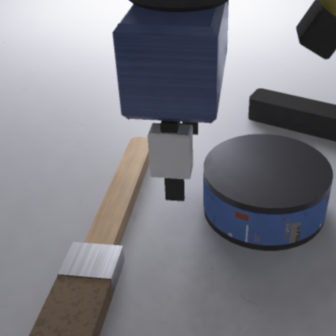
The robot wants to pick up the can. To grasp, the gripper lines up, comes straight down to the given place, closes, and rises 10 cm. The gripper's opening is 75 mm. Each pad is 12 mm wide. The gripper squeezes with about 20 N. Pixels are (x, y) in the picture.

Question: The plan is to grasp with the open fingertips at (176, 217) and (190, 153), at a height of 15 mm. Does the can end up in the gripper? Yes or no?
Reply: No
